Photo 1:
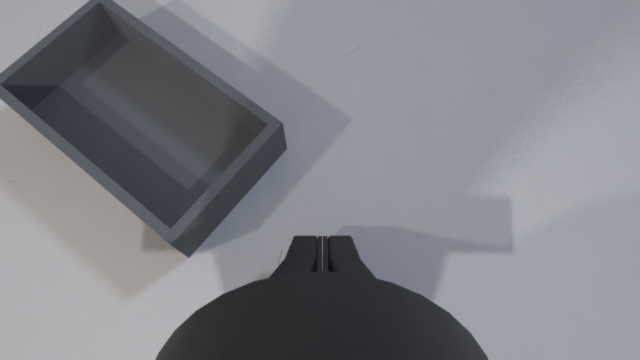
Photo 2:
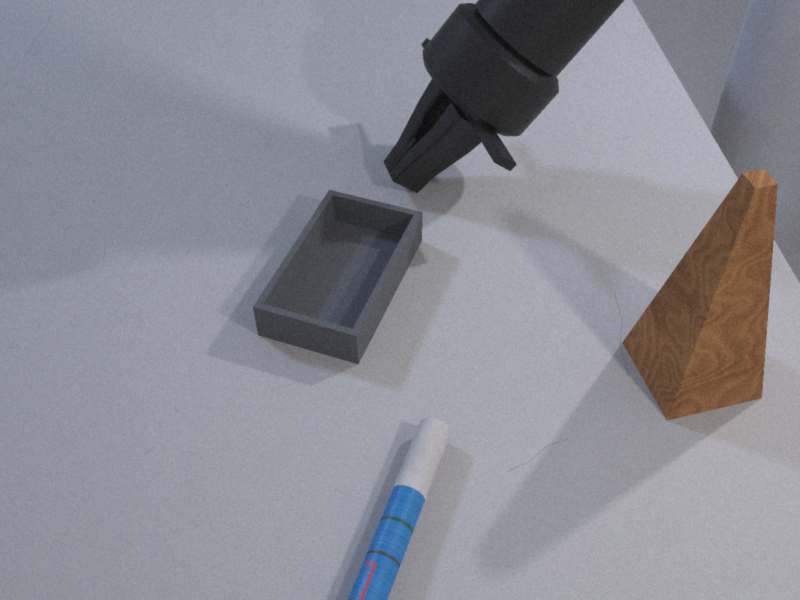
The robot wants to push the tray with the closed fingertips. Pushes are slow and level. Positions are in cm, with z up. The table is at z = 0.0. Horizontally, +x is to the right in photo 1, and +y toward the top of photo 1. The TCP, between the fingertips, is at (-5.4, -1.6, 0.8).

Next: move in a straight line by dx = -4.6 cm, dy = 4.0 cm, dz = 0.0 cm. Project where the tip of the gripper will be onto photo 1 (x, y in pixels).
(208, 163)

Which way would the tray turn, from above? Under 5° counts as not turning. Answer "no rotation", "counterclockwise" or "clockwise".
no rotation
